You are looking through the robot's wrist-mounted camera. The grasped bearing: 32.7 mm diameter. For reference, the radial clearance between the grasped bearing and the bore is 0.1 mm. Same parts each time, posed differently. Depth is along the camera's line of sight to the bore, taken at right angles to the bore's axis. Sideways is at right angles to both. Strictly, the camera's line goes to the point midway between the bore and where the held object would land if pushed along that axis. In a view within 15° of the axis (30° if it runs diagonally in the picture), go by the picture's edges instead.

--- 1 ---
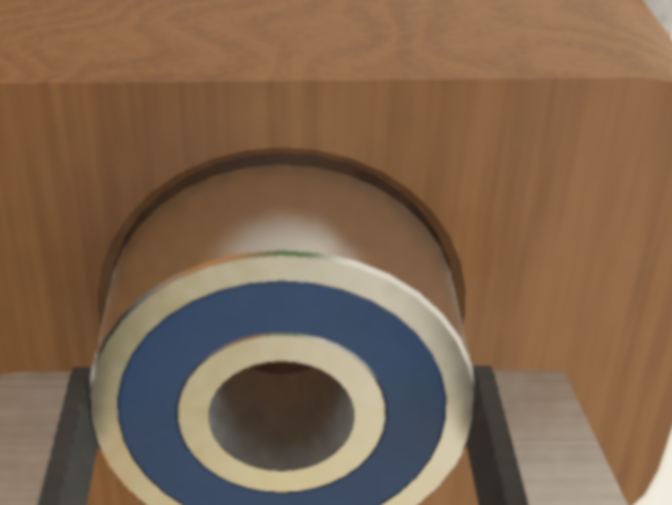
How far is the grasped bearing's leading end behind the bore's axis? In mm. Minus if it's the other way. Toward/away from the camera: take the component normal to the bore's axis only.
0.0
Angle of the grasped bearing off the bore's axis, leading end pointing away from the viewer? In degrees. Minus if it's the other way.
0
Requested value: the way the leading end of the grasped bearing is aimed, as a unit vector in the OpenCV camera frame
[0.01, -0.66, 0.76]
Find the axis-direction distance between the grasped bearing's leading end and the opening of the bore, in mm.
1.0

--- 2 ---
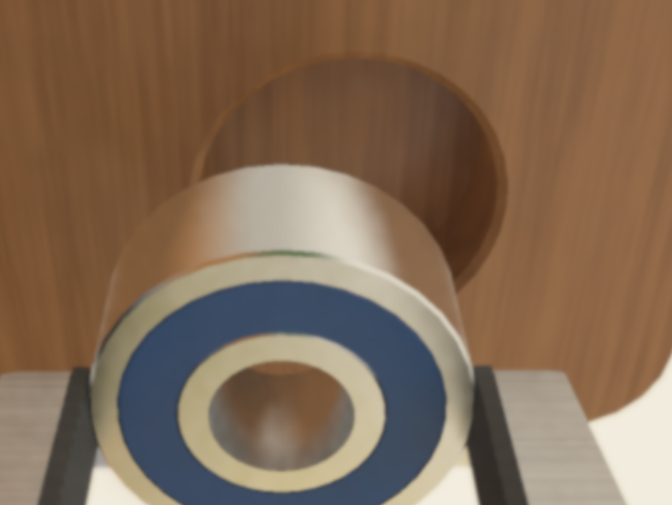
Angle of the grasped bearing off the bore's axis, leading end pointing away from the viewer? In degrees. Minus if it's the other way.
0
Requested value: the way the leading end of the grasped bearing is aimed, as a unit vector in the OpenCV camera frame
[0.01, -0.65, 0.76]
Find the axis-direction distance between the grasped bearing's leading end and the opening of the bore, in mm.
21.4

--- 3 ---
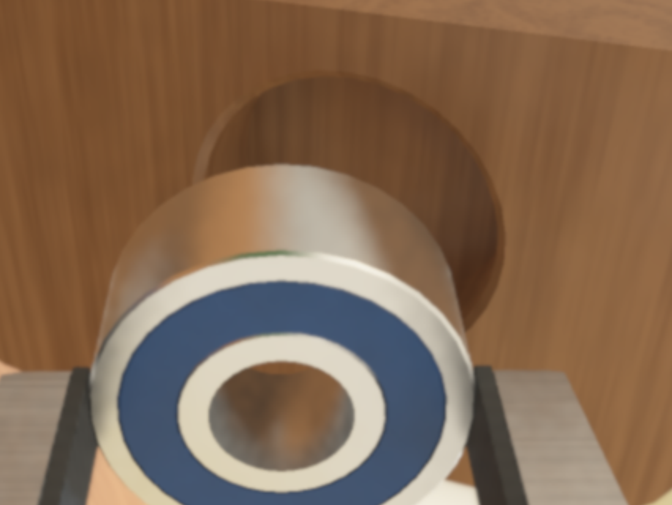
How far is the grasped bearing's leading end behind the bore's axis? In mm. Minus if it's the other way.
0.0
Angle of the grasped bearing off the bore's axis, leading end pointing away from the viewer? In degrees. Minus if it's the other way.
10
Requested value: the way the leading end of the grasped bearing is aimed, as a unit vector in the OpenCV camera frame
[0.01, -0.66, 0.76]
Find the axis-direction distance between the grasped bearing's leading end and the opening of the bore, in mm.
17.7

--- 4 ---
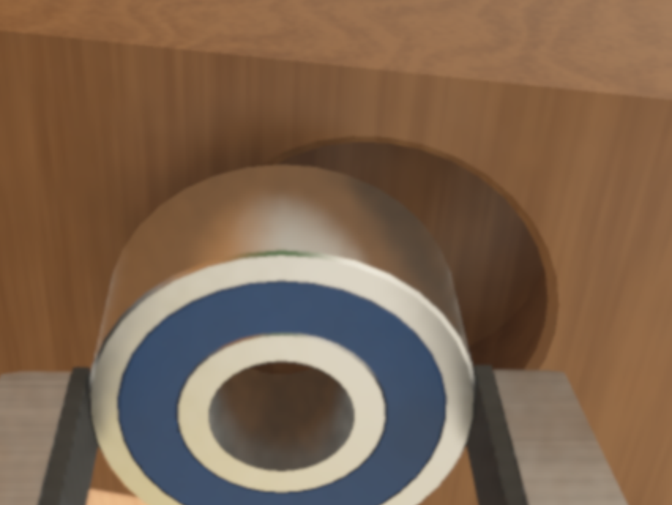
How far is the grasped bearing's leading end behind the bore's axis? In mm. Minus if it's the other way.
1.8
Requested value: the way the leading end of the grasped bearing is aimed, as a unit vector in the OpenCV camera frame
[0.01, -0.66, 0.76]
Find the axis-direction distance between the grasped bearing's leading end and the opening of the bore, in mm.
4.2

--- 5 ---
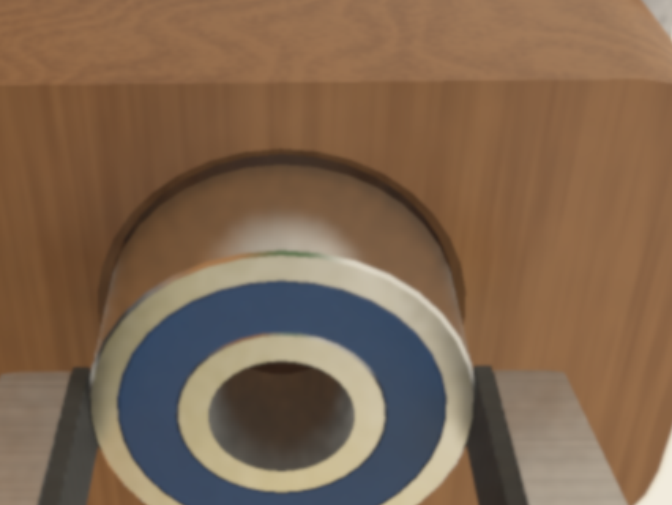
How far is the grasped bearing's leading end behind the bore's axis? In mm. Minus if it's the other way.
-0.1
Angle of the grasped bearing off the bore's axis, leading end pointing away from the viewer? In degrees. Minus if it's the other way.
0
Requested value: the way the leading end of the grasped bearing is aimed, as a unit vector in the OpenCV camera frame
[0.01, -0.66, 0.76]
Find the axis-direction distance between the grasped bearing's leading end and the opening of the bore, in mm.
0.9

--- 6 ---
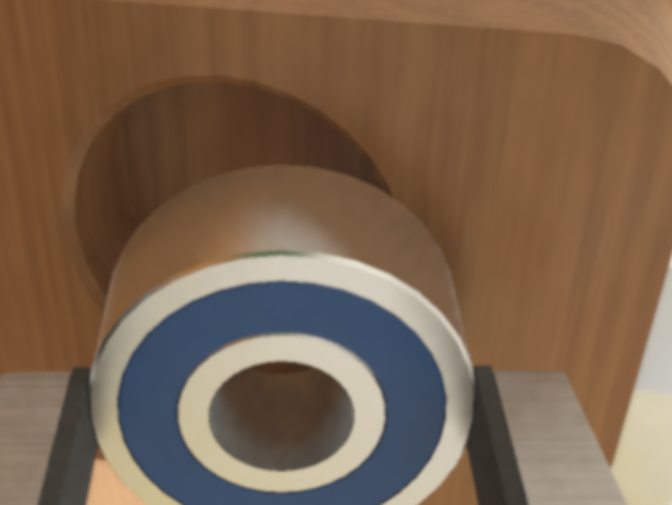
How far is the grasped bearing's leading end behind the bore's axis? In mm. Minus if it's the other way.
0.7
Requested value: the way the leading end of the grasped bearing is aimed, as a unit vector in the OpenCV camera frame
[0.01, -0.66, 0.76]
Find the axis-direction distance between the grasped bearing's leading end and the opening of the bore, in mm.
6.4

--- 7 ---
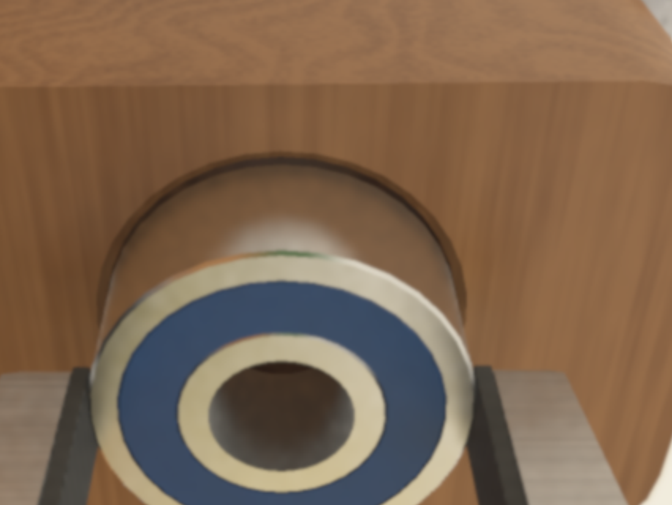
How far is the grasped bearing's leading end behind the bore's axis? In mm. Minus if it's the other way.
0.0
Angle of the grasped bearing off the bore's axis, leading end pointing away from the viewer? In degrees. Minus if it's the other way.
0
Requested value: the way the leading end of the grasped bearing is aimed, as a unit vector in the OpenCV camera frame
[0.01, -0.66, 0.76]
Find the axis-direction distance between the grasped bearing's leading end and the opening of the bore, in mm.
0.2

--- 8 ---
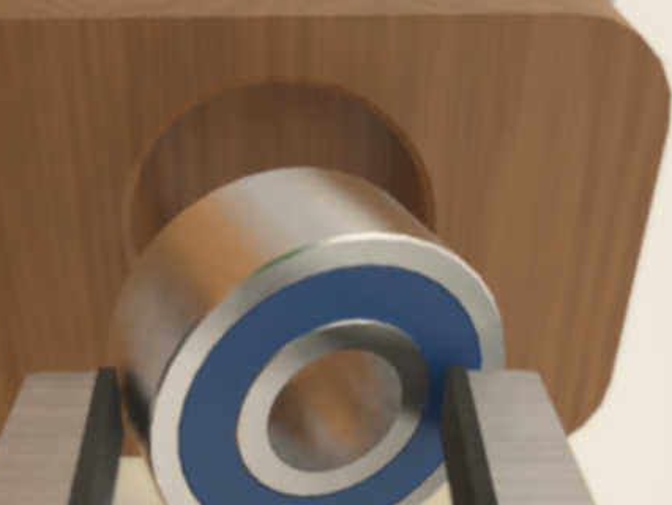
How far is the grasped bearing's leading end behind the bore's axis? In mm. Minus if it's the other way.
0.0
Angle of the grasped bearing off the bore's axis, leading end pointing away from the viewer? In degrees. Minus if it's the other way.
0
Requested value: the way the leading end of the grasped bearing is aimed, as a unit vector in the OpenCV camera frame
[-0.34, -0.55, 0.76]
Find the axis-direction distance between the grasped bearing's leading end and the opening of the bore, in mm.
21.0
